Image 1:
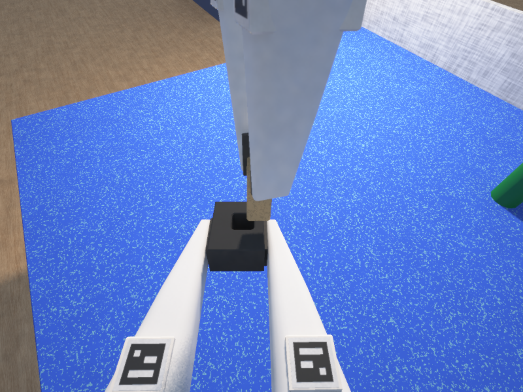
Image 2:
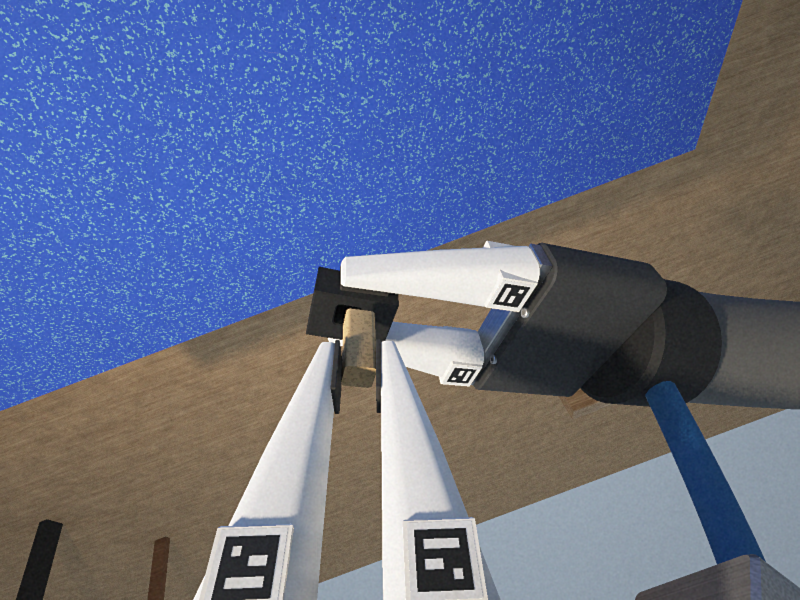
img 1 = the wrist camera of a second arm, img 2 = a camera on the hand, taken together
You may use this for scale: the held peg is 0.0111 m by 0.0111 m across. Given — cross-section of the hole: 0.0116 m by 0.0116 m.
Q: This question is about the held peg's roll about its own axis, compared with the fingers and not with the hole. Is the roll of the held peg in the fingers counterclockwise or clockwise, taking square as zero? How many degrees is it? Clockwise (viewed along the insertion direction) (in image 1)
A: 13° clockwise
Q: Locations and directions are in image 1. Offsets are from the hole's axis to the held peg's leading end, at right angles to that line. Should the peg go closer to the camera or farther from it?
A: Farther
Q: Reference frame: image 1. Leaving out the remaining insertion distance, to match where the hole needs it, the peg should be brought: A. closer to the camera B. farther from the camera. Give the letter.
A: B
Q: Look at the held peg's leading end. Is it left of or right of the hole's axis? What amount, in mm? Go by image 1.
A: 8 mm right
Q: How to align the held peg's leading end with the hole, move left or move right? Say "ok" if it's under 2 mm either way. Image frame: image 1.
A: Left
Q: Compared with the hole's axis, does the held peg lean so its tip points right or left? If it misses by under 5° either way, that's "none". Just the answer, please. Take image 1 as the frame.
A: none
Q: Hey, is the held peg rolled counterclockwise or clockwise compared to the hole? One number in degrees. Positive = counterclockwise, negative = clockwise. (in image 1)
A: 2
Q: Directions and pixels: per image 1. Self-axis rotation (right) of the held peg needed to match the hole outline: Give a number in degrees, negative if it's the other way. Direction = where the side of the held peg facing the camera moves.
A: -2
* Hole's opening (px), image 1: (242, 220)
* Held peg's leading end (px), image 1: (258, 212)
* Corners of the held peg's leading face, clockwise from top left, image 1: (246, 204), (268, 204), (270, 220), (246, 220)
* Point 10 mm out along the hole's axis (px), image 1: (242, 206)
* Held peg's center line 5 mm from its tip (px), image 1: (258, 204)
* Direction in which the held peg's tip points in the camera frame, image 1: [-0.04, 0.75, 0.66]
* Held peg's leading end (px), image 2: (358, 320)
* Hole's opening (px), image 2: (348, 316)
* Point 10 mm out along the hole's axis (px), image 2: (347, 334)
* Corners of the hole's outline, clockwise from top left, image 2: (337, 304), (365, 309), (359, 328), (332, 323)
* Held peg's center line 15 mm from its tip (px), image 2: (358, 348)
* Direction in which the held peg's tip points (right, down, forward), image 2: [-0.07, -0.67, 0.74]
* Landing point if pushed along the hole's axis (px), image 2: (359, 305)
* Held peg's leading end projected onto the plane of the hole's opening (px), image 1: (258, 225)
